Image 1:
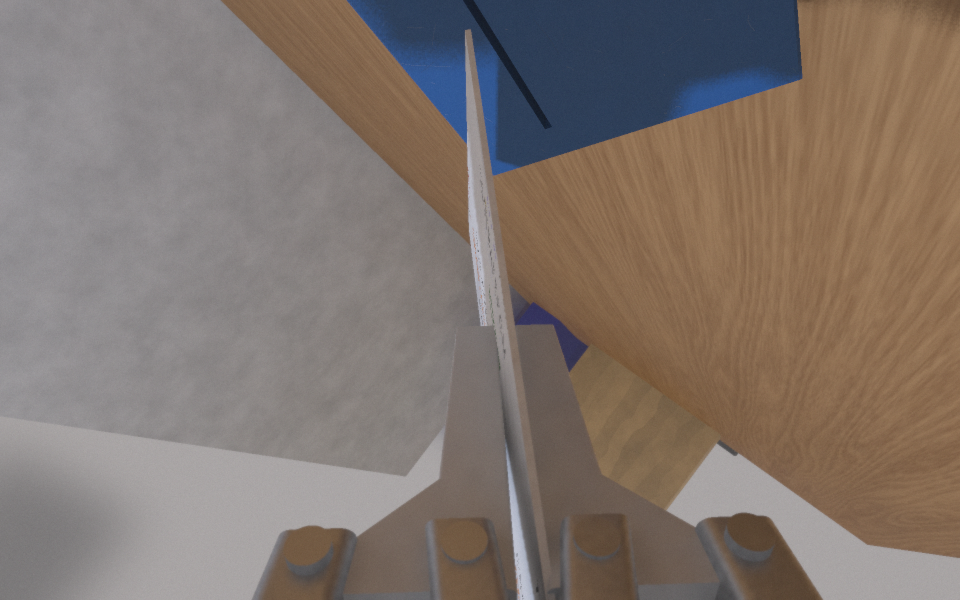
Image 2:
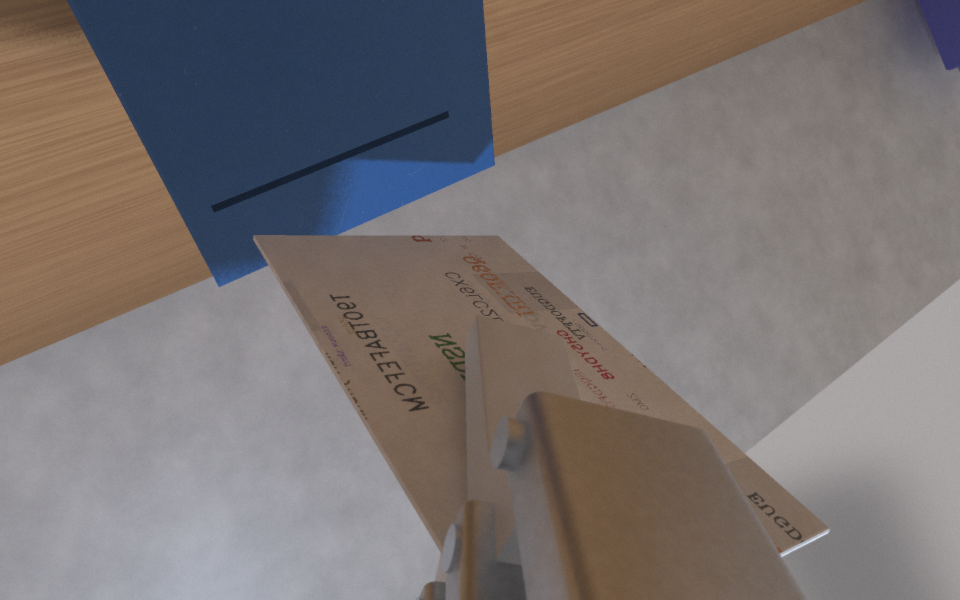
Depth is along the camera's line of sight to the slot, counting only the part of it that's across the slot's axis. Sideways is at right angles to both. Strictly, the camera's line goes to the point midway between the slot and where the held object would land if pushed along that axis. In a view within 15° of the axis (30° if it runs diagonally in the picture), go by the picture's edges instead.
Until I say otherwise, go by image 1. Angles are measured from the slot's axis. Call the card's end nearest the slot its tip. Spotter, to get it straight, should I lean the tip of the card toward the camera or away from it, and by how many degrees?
Toward the camera, 3°
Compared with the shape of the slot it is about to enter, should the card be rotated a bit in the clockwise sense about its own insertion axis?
No
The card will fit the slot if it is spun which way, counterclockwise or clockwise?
counterclockwise
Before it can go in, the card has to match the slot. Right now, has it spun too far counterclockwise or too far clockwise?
clockwise
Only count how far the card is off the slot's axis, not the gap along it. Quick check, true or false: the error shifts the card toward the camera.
False
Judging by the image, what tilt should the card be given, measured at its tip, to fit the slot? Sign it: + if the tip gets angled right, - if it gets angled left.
5°
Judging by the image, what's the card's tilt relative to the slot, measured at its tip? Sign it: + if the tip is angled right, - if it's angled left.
-5°
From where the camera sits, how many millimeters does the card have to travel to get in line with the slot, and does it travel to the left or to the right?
6.2 mm, to the right
